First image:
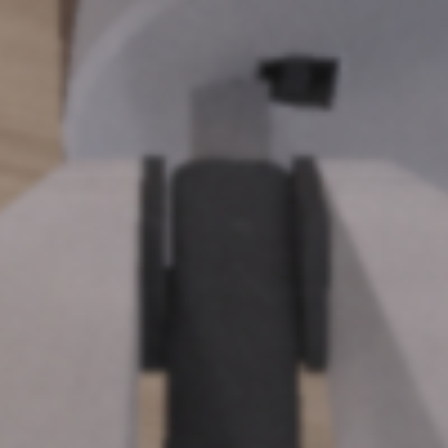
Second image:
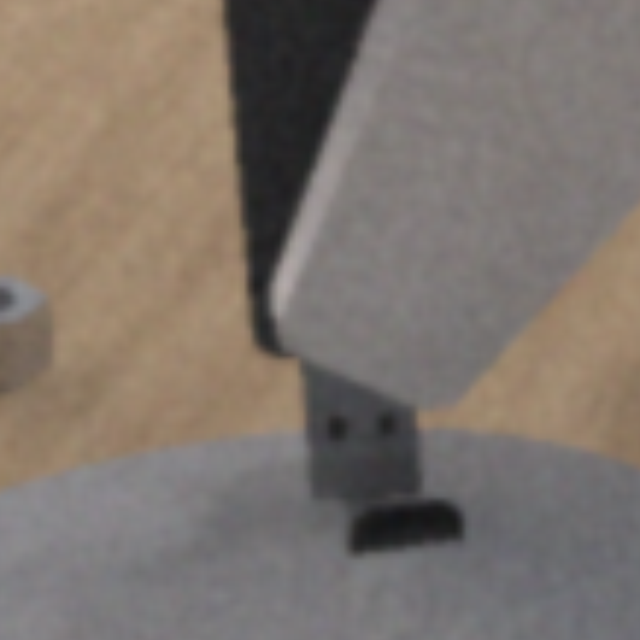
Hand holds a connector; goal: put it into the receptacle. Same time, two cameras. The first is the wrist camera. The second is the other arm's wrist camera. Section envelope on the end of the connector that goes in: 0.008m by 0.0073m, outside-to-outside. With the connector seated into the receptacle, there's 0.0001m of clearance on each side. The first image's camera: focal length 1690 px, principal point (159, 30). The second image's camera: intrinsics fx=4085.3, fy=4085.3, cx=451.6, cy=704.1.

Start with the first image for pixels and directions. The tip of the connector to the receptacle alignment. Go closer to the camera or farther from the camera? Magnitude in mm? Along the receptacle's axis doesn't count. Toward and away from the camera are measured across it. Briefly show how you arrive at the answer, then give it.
The first image: tip at (228, 106), receptacle at (297, 81)
The second image: tip at (364, 476), receptacle at (406, 525)
Let g be the gap along the axis, d the offset away from the first image's camera, and s the offset to the right in the first image
s ≈ -6.4 mm
In the first image it looks 2.6 mm out along the axis: 0.79 g + 0.61 d + 0.02 s = 2.6
In the second image it looks -2.4 mm across the axis (right is positive): -1.0 d + 0.02 s = -2.4
Solving: g = 1.7 mm, d = 2.3 mm
Final answer: 2.3 mm closer
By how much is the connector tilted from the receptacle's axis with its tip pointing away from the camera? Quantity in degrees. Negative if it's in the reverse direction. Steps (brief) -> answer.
If it were straight, the connector would be seen about 54° from end-on
It's seen about 49° from end-on
Its tail end leans 54 - 49 = 5° closer to the camera, so its tip points farther from the camera
Final answer: 5
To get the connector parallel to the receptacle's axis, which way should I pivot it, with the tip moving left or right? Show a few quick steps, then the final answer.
Tip at (228, 106)
30 mm back along its center line: (230, 375)
If it were straight, that would be at (212, 388)
The difference has a component of 17.1 px right
At about 11.91 px/mm, that's 17.1 / 11.91 = 1.4 mm
Its tail end leans asin(1.4 / 30) = 3° that way, so its tip points left
Final answer: Right
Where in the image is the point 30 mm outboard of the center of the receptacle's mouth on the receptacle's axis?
(290, 363)
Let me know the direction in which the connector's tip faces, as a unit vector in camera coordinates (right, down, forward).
[0.02, -0.72, 0.69]
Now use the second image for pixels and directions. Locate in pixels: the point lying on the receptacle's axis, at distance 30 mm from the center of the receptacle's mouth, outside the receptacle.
(342, 128)
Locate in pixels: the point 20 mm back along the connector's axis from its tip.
(345, 220)
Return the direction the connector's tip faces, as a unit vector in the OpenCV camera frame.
[0.06, 0.87, 0.48]
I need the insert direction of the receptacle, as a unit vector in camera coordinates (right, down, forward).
[0.14, 0.88, 0.44]
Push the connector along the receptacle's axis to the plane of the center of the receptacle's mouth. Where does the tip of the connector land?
(367, 496)
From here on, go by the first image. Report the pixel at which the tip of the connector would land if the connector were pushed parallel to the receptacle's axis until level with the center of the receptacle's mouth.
(229, 93)
